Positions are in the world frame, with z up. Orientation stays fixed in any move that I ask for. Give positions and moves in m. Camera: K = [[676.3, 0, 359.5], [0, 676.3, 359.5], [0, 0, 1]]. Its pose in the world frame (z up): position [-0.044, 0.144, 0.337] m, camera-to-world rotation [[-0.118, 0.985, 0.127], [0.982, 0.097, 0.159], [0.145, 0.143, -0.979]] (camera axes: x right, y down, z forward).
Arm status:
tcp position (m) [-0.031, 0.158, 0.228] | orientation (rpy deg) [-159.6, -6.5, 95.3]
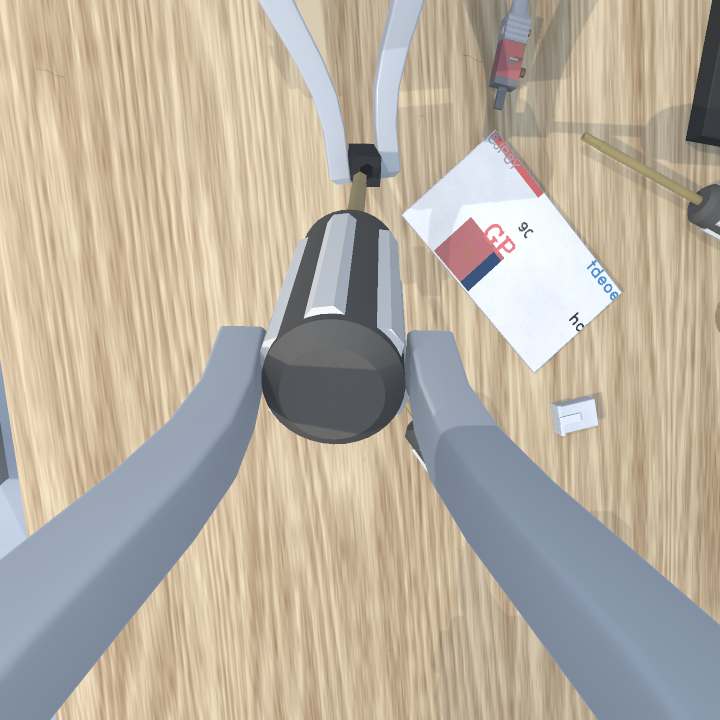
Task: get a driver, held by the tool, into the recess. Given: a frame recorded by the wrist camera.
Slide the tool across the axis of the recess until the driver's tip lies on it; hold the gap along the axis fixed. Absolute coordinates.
[-0.032, 0.161, 0.228]
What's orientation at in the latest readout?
[-159.6, -6.5, 95.3]
